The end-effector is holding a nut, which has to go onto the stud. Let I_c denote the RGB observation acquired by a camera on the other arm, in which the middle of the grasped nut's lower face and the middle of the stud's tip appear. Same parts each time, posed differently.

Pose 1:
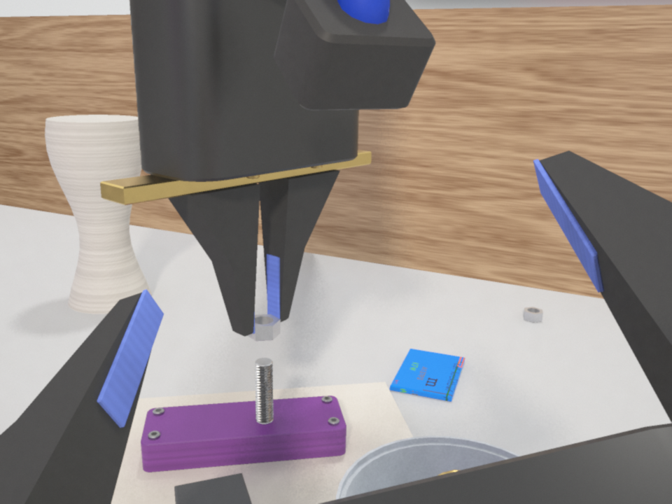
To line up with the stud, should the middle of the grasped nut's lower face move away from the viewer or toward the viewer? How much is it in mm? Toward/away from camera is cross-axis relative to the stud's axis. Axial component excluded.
0.0 mm
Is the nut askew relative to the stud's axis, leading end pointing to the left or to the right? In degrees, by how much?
0°
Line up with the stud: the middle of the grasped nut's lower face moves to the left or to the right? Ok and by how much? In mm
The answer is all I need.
0.0 mm
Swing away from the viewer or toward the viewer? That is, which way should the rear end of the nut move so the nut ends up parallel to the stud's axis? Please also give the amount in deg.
0°
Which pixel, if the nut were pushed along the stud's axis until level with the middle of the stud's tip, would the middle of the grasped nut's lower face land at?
[263, 361]
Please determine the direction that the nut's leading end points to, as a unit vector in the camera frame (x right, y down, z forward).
[-0.02, 0.96, 0.29]
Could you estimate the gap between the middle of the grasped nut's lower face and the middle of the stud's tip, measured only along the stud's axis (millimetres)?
12.8 mm

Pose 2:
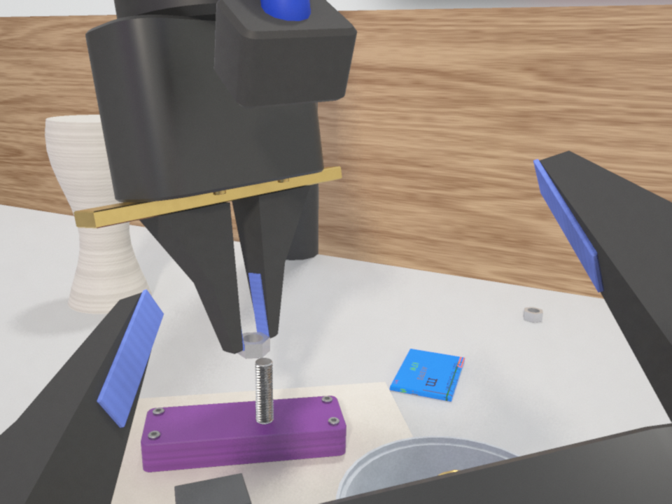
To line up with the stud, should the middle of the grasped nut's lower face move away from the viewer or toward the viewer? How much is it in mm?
toward, 3.0 mm
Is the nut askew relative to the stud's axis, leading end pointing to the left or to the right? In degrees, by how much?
0°
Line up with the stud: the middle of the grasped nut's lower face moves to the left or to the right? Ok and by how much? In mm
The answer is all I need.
right, 4.5 mm
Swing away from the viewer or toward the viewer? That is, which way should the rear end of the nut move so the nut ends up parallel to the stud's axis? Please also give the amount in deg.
toward, 1°
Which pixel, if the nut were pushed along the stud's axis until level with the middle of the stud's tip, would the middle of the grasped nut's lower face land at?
[253, 358]
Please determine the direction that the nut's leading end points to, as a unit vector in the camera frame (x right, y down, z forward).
[-0.02, 0.96, 0.28]
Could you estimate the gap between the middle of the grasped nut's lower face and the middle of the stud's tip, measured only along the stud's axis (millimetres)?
3.1 mm

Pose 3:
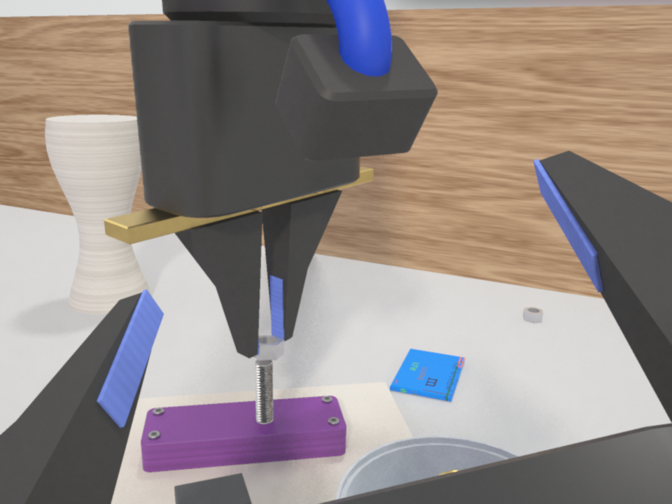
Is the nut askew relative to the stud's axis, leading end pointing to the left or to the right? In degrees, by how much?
left, 2°
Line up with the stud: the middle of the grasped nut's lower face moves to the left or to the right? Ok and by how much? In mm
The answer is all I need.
left, 1.5 mm
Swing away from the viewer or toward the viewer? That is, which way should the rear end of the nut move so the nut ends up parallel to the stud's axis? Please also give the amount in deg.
toward, 5°
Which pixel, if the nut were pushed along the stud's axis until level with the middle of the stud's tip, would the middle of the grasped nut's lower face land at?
[267, 361]
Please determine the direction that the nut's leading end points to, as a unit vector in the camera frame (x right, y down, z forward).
[-0.04, 0.98, 0.20]
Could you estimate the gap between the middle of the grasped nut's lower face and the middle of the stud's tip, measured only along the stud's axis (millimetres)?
3.1 mm

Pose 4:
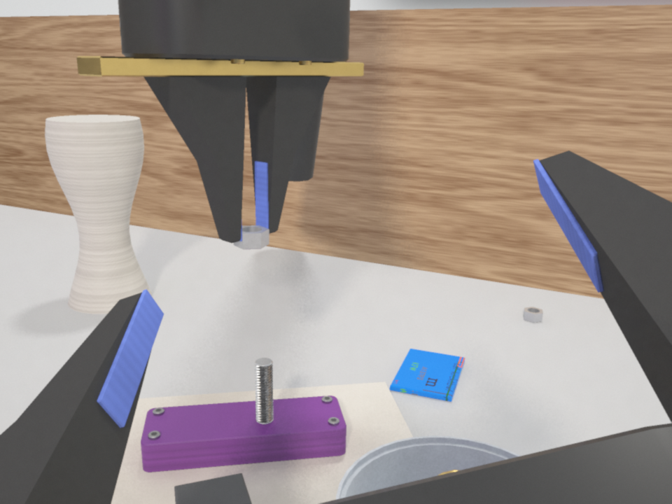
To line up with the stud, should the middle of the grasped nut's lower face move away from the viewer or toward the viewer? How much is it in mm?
toward, 3.3 mm
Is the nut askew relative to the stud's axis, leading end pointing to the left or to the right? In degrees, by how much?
0°
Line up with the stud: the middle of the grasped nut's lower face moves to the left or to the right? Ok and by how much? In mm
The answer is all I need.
right, 4.4 mm
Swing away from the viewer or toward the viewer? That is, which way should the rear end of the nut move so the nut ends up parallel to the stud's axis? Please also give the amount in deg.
0°
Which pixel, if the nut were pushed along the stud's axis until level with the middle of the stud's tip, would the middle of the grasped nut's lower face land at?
[253, 358]
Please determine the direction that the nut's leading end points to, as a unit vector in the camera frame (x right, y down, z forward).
[-0.02, 0.96, 0.29]
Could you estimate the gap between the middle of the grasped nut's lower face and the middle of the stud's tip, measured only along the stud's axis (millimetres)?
52.3 mm

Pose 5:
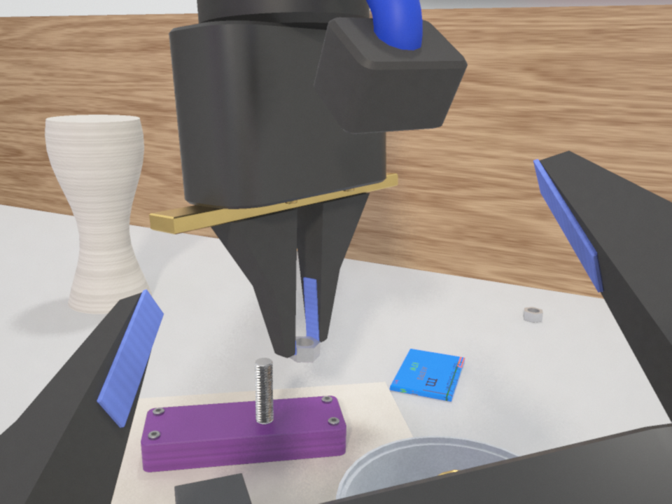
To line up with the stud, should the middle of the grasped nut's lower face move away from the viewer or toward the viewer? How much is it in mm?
toward, 1.9 mm
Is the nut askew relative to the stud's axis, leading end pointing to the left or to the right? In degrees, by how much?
left, 3°
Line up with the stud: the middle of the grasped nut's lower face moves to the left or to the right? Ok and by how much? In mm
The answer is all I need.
left, 17.3 mm
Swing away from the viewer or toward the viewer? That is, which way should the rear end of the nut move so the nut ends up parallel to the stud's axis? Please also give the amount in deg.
toward, 1°
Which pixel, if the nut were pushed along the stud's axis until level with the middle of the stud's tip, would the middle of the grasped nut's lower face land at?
[303, 358]
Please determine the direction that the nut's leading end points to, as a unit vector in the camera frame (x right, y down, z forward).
[-0.07, 0.96, 0.27]
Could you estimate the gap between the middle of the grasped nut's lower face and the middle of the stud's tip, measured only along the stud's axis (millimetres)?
1.2 mm

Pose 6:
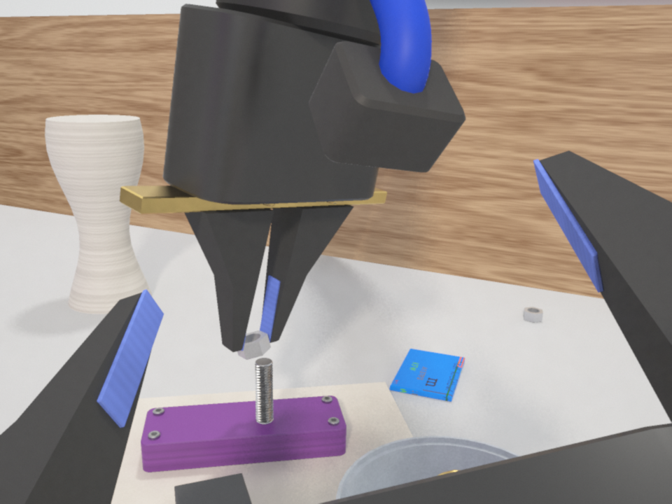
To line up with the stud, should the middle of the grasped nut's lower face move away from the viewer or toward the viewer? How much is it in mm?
toward, 2.6 mm
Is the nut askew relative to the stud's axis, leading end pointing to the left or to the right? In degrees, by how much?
right, 14°
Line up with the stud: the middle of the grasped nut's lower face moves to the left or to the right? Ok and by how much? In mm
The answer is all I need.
right, 3.8 mm
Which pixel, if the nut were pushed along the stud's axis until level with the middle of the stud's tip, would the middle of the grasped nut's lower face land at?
[255, 359]
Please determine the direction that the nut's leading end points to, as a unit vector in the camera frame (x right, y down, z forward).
[0.23, 0.93, 0.29]
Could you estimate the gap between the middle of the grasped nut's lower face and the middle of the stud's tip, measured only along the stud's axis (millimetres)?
3.5 mm

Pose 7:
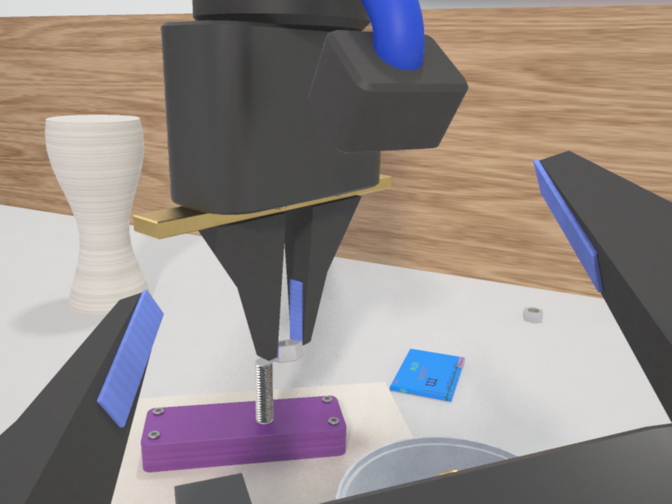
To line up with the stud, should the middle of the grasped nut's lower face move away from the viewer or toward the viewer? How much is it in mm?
away, 1.3 mm
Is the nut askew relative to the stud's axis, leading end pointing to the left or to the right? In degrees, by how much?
right, 7°
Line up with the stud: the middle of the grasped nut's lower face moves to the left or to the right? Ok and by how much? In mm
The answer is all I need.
left, 10.2 mm
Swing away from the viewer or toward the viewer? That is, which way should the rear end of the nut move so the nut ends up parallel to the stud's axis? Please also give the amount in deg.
toward, 12°
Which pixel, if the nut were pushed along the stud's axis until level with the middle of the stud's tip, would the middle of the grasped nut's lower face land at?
[287, 362]
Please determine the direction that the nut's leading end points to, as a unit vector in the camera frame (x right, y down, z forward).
[0.12, 0.99, 0.10]
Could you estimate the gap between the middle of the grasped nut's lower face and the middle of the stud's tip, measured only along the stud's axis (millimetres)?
1.8 mm

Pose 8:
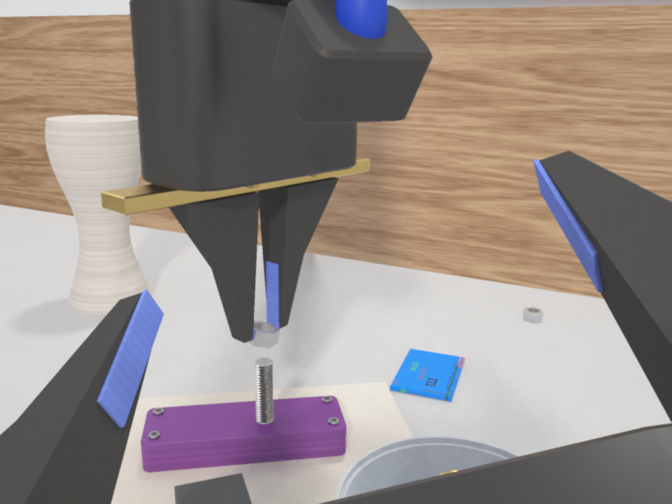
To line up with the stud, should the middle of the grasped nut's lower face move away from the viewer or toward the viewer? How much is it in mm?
toward, 1.1 mm
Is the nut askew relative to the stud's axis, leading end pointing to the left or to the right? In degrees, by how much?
left, 12°
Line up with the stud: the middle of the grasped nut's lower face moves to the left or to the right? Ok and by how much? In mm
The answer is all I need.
right, 1.1 mm
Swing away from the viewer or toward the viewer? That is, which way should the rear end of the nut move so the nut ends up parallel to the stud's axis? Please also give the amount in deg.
toward, 2°
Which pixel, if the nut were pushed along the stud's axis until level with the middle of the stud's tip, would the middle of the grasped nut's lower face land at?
[261, 360]
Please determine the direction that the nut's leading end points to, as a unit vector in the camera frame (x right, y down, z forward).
[-0.22, 0.95, 0.23]
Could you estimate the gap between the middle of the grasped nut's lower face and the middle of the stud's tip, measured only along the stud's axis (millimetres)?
9.1 mm
